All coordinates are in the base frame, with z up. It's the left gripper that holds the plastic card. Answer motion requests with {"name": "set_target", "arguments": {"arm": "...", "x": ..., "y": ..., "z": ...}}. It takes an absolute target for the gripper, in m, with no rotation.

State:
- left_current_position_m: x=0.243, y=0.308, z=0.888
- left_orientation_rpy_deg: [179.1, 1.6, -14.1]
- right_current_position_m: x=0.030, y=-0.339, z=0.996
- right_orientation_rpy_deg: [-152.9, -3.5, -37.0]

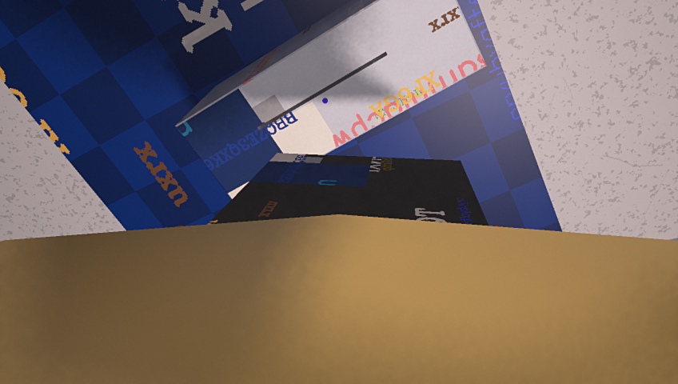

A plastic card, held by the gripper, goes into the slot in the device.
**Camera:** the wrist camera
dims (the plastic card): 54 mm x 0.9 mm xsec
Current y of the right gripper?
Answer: -0.339

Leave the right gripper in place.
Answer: {"name": "set_target", "arguments": {"arm": "right", "x": 0.030, "y": -0.339, "z": 0.996}}

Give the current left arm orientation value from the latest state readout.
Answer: [179.1, 1.6, -14.1]
